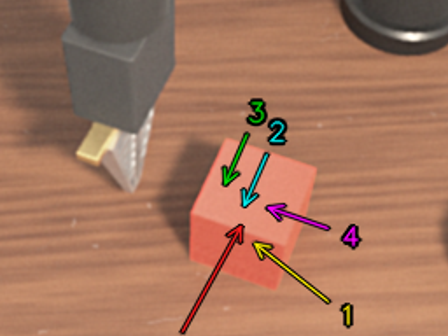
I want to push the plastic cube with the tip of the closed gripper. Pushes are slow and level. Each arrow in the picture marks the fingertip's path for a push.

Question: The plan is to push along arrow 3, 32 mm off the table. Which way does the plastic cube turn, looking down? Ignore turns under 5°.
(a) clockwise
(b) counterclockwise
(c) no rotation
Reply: b
